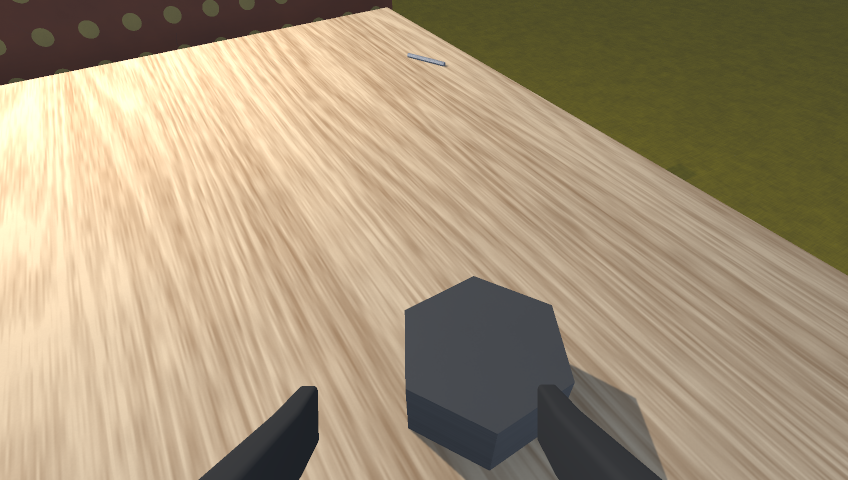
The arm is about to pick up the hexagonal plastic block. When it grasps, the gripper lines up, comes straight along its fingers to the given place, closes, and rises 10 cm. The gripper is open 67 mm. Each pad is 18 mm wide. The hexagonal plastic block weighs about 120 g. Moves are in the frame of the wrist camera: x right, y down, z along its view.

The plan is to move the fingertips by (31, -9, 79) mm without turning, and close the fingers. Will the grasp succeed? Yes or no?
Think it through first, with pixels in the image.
Open fingertips: (420, 333) and (561, 332)
Their height above the table: 15 mm
Way in: a finger hits the hexagonal plastic block at (415, 382).
Answer: No
